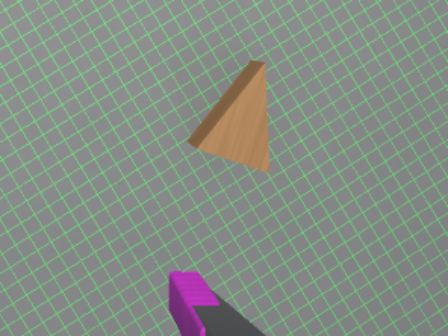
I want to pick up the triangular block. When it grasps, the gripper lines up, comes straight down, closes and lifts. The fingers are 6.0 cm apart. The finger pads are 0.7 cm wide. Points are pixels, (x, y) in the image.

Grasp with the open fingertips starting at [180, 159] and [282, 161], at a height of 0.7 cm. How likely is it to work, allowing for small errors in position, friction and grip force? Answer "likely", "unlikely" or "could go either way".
could go either way
